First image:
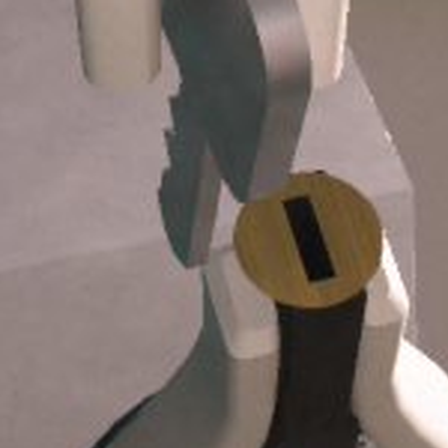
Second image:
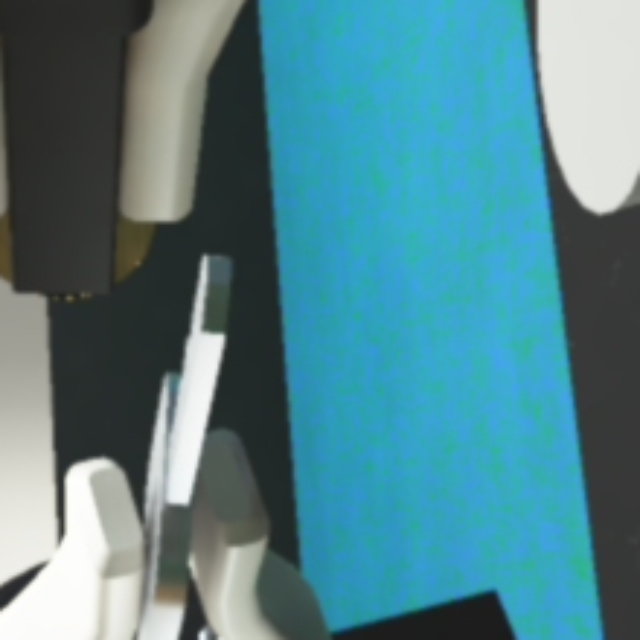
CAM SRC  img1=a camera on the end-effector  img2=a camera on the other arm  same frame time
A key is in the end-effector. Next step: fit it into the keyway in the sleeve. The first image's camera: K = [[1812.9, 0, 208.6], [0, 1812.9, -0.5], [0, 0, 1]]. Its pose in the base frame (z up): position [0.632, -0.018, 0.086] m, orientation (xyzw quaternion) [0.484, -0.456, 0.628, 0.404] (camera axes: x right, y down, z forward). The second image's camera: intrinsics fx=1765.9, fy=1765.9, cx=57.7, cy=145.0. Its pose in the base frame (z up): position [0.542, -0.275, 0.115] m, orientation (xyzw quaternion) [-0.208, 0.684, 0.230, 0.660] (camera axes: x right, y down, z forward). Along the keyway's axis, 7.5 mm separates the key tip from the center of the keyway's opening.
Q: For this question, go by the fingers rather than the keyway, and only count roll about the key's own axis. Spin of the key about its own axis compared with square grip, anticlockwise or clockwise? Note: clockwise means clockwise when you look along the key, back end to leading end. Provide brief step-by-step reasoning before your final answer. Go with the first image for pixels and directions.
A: Across its leading end, its midline runs from (168,241) to (189,234)
Square in the fingers, that would run from (168,237) to (190,238)
So it's rolled about 20° anticlockwise
Final answer: anticlockwise
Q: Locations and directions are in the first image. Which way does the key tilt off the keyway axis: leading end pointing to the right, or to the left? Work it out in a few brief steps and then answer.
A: Leading end at (179,238)
30 mm back along its center line: (200,86)
If it were straight, that would be at (172,59)
The difference has a component of 29.1 px to the right
At about 13.06 px/mm, that's 29.1 / 13.06 = 2.2 mm
Its back end leans asin(2.2 / 30) = 4° that way, so its leading end points to the left
Final answer: left
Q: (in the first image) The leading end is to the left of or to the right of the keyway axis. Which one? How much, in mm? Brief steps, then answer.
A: Leading end at (179,238), keyway at (308,238)
Gap along the axis ≈ 7.5 mm
Pushed straight in, it lands at (180,274)
Its miss has a component of 127.0 px to the left
Scale that way ≈ 10.58 px/mm
Offset = 127.0 / 10.58 = 12.0 mm
Final answer: left, 12.0 mm
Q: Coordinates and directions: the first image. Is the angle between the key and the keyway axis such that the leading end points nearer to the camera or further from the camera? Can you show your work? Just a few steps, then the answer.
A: If it were straight, the key would be seen about 27° from end-on
It's seen about 23° from end-on
Its back end leans 27 - 23 = 4° nearer to the camera, so its leading end points further from the camera
Final answer: further
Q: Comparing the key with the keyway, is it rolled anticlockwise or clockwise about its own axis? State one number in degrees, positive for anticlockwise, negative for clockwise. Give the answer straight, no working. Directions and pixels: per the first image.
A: 5
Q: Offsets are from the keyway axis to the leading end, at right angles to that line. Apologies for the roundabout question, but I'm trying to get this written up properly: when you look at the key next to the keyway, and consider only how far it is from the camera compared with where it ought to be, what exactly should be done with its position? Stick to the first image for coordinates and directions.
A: Move it farther from the camera
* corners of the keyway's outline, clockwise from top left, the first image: (281,200), (308,194), (336,276), (308,283)
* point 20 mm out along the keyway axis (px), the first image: (318,132)
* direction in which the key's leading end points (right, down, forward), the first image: [-0.07, 0.50, 0.86]
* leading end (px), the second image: (218,271)
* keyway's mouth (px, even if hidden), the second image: (62,217)
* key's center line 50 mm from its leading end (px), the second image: (161,551)
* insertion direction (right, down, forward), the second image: [0.00, -0.56, -0.83]
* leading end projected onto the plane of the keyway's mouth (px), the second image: (225,222)
